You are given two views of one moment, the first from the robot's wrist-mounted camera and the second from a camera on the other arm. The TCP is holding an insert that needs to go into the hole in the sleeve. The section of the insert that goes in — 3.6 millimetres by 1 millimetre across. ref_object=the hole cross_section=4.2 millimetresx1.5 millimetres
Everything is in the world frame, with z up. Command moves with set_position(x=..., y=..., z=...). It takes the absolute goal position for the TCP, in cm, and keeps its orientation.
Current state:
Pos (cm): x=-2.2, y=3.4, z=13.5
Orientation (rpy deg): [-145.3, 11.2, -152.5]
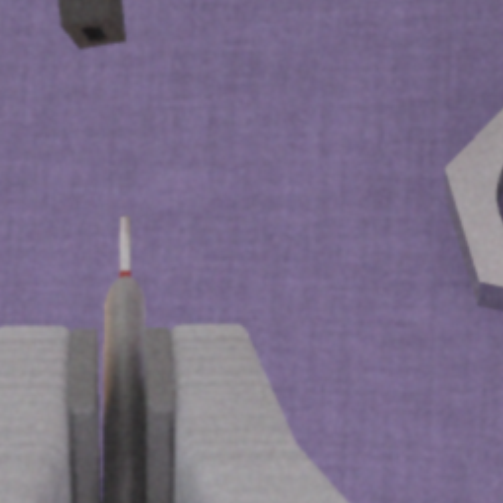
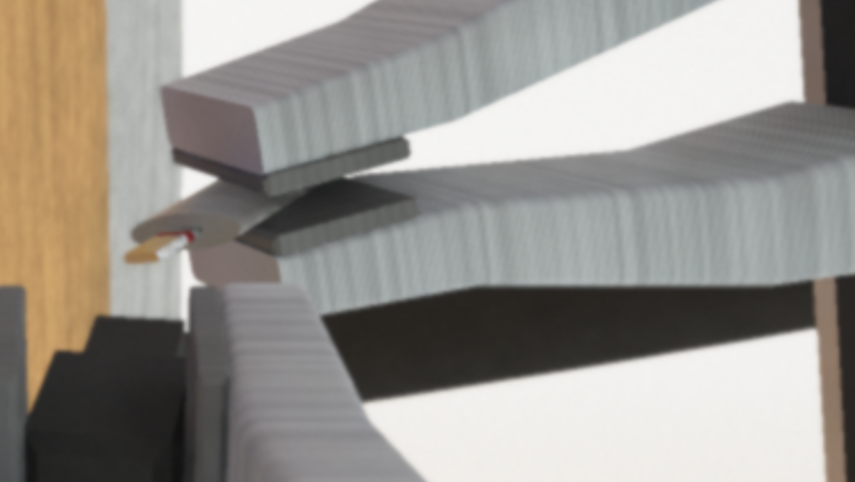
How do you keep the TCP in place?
set_position(x=-2.2, y=3.4, z=13.5)
